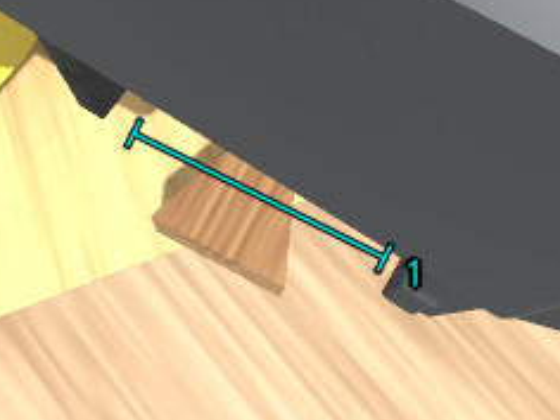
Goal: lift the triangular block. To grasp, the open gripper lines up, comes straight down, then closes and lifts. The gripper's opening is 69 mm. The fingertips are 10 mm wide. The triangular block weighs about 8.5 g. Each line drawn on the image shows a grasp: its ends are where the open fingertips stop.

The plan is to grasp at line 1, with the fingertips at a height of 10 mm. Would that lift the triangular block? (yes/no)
yes
